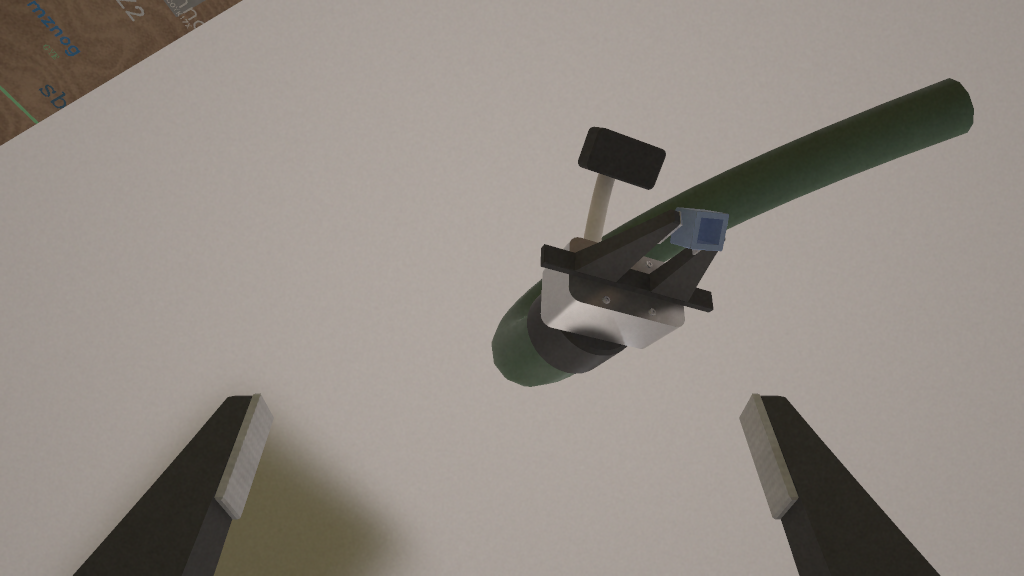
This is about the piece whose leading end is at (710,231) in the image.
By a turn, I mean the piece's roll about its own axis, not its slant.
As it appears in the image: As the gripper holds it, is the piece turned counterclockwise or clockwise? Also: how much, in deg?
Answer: 11° counterclockwise
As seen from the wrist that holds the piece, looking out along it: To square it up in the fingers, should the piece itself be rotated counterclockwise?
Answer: Yes
